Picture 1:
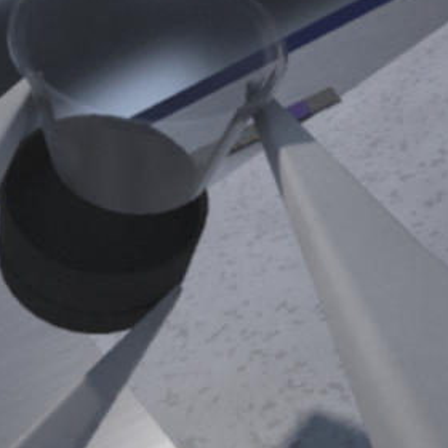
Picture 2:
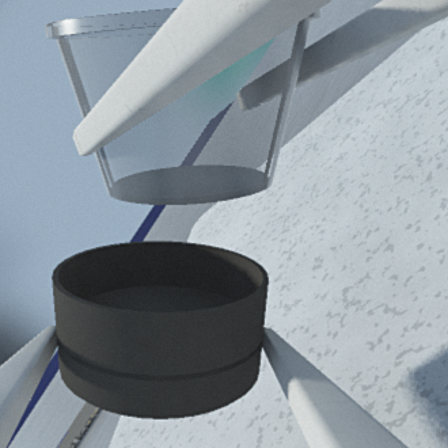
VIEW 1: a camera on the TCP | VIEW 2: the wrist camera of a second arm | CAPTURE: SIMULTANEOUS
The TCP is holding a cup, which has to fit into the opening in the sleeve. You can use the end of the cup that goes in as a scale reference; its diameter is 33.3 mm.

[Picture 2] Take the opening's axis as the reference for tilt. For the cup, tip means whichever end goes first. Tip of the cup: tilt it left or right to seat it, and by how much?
Left by 5°

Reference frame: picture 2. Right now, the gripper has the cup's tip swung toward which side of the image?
Right

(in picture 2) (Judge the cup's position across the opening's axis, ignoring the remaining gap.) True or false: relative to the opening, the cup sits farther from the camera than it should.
False

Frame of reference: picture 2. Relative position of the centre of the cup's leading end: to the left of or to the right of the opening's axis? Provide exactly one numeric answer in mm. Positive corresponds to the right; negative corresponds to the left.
5.7

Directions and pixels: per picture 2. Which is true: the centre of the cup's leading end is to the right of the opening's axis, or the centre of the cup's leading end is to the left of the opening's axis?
Right
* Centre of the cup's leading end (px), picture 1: (134, 149)
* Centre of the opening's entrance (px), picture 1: (107, 188)
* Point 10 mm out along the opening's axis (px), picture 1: (113, 159)
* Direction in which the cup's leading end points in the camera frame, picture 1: [-0.14, 0.74, 0.66]
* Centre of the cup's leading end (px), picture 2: (189, 184)
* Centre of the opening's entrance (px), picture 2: (160, 271)
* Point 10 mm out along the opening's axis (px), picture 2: (161, 227)
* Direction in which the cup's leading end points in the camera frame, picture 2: [0.07, 0.88, 0.46]
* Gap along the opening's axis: 19.3 mm
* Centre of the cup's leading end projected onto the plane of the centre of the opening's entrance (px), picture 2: (186, 274)
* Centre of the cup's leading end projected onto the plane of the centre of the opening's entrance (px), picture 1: (120, 207)

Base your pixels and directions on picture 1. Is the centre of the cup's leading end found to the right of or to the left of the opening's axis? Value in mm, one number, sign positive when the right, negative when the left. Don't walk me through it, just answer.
3.9

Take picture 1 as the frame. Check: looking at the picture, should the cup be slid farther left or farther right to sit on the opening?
Farther left
